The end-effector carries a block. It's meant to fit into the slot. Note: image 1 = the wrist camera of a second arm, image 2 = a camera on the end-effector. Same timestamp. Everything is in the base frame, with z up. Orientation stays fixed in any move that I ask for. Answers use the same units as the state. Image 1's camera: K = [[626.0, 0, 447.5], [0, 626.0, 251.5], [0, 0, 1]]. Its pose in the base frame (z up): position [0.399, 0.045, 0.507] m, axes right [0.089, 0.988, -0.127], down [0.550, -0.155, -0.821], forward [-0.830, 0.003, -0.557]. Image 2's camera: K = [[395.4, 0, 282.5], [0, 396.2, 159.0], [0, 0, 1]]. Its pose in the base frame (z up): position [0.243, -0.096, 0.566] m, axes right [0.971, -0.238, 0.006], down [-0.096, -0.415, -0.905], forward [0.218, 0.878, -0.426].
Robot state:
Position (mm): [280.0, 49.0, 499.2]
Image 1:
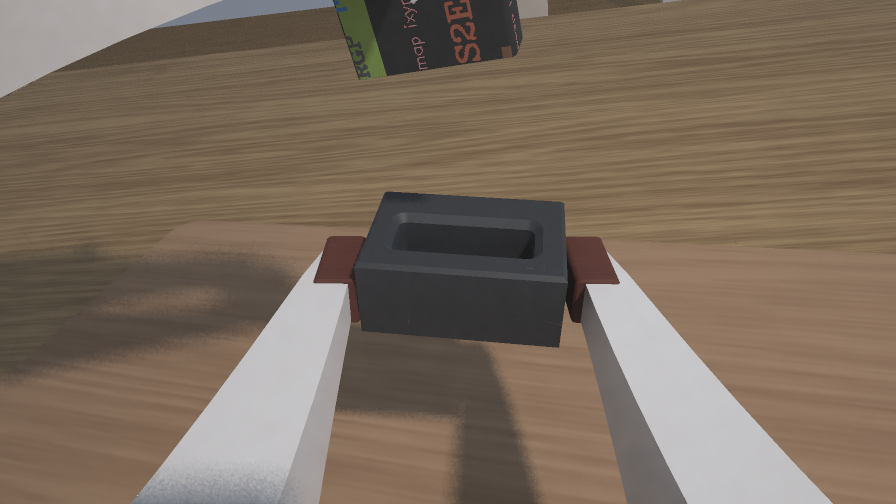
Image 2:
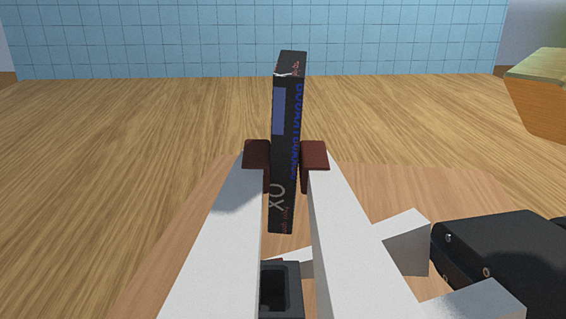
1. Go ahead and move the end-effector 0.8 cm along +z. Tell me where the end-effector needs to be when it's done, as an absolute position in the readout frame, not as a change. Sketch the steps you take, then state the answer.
Now at [280.0, 49.0, 499.2]
Move by [0.0, 0.0, 8.0]
x: 280.0 + 0.0 = 280.0
y: 49.0 + 0.0 = 49.0
z: 499.2 + 8.0 = 507.2
=> [280.0, 49.0, 507.2]
